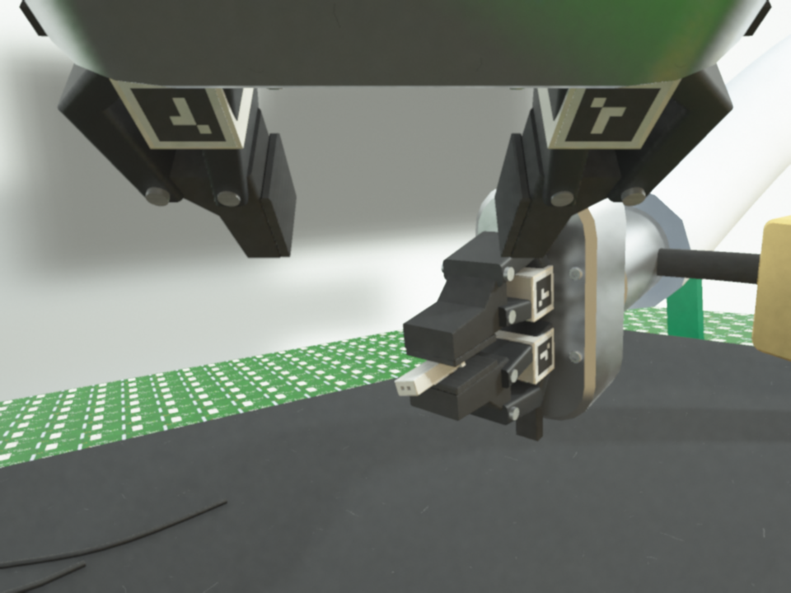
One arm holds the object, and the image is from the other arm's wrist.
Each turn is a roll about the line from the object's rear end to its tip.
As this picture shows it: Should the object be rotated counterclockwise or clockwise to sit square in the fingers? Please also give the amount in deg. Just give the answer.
Clockwise, 14°
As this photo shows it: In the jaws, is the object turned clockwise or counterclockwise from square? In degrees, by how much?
Counterclockwise, 14°
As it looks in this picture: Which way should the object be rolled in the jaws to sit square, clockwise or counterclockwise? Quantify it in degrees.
Clockwise, 14°
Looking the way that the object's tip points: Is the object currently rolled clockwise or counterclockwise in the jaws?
Clockwise
